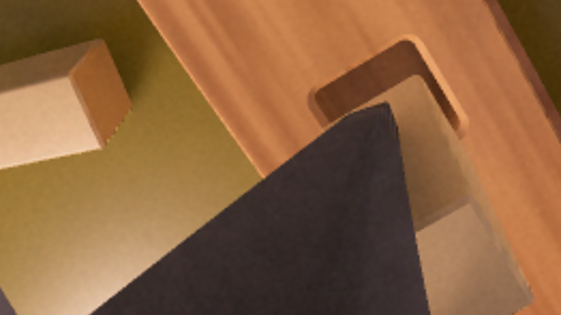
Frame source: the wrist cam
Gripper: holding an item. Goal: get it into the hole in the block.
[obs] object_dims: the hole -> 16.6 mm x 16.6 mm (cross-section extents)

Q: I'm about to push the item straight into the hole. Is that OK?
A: Yes. It's lined up and straight, so guide it straight in.
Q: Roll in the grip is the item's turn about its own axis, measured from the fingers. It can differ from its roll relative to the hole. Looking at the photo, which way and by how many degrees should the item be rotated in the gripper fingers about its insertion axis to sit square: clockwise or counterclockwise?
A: clockwise, 11°
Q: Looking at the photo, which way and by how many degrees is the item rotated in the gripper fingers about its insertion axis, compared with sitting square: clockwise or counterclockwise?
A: counterclockwise, 11°
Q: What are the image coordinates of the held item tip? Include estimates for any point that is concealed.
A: (396, 144)
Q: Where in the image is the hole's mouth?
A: (389, 113)
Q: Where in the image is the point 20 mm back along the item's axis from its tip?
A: (417, 213)
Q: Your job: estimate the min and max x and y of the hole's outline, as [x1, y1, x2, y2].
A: [310, 37, 465, 184]
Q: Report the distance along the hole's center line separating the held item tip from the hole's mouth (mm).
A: 10.9
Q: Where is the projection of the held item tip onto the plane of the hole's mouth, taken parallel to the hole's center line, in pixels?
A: (387, 114)
